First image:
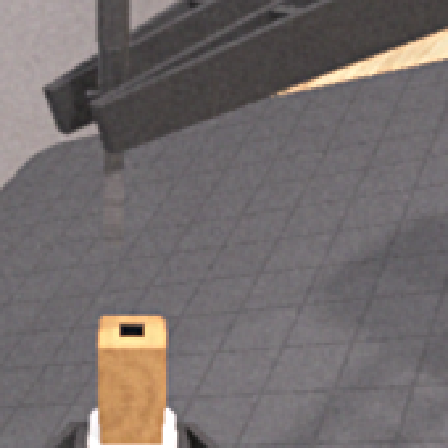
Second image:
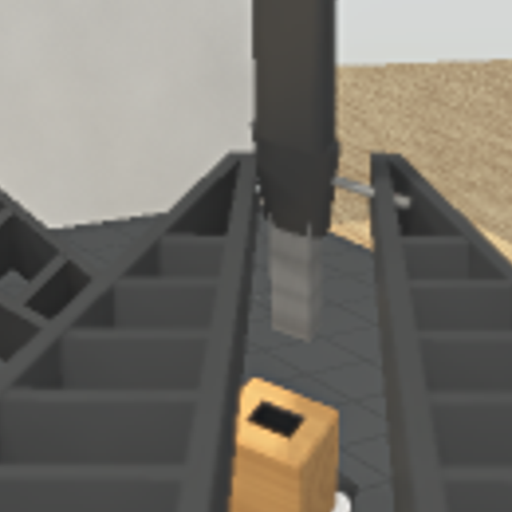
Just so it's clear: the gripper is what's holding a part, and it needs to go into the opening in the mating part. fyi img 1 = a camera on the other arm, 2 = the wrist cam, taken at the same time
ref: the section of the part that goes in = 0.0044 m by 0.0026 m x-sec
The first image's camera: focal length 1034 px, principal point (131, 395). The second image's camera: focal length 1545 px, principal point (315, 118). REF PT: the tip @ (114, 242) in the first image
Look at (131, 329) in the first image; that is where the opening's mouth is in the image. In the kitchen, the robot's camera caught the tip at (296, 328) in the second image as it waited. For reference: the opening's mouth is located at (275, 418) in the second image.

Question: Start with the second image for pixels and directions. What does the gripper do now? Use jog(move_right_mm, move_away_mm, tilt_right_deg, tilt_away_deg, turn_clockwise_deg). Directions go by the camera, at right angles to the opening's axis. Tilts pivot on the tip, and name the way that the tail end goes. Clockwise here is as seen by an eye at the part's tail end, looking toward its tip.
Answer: jog(-2.2, -1.4, 0, 0, 1)
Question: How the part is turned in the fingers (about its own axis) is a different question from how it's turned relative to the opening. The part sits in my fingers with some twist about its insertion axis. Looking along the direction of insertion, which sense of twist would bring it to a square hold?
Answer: Counterclockwise
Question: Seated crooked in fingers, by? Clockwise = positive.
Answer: +27°
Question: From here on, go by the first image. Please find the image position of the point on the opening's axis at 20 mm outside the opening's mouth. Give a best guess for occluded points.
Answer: (131, 184)
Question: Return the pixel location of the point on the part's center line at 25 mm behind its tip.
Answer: (113, 44)
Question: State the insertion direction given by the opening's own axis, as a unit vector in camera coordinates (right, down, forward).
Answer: [0.00, 0.91, 0.42]
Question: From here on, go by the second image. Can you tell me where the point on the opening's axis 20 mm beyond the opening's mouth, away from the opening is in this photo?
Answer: (274, 279)
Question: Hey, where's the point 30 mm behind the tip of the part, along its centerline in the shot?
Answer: (295, 90)
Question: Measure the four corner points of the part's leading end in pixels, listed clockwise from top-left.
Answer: (283, 313), (321, 327), (309, 342), (271, 329)
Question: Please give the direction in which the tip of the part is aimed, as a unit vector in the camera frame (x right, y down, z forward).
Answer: [0.00, 0.81, 0.59]
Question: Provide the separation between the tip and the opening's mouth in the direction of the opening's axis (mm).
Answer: 11.9 mm
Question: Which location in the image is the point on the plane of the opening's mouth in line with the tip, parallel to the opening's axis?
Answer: (296, 408)
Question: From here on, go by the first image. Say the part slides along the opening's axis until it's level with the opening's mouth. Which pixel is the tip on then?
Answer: (114, 326)
